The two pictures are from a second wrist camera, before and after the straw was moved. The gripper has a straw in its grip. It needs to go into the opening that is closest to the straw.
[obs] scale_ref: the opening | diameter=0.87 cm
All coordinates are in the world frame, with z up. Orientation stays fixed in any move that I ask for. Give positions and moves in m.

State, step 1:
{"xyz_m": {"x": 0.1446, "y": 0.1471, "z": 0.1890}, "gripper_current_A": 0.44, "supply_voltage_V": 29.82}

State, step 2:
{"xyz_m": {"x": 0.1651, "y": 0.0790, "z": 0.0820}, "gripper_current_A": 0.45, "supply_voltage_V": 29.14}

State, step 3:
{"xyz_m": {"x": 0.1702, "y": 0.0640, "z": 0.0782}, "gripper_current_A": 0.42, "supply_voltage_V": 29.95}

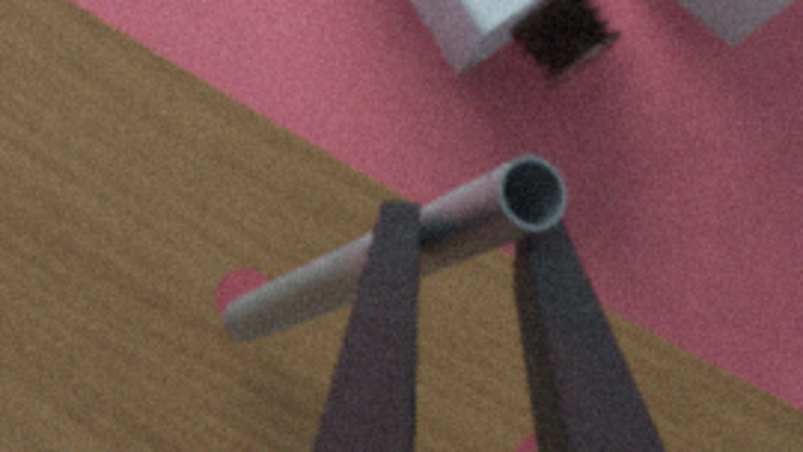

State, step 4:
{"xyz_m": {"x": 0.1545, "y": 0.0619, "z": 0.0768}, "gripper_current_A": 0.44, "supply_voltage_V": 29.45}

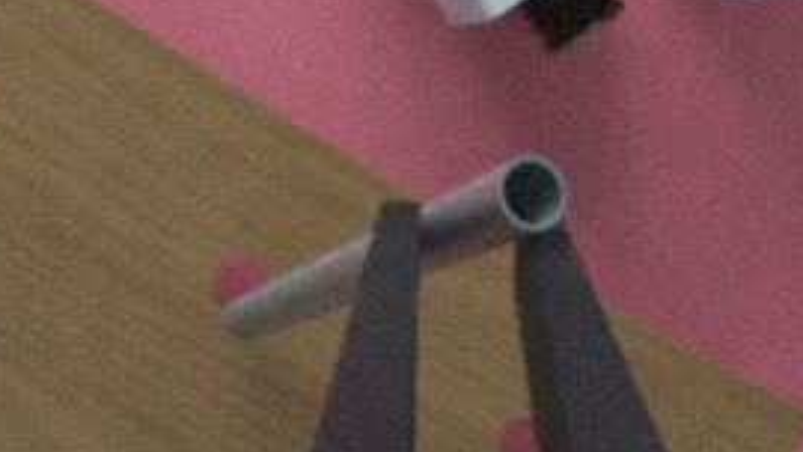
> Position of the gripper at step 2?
{"x": 0.1651, "y": 0.0790, "z": 0.0820}
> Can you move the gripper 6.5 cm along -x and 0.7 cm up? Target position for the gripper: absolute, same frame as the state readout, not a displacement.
{"x": 0.0895, "y": 0.0619, "z": 0.0838}
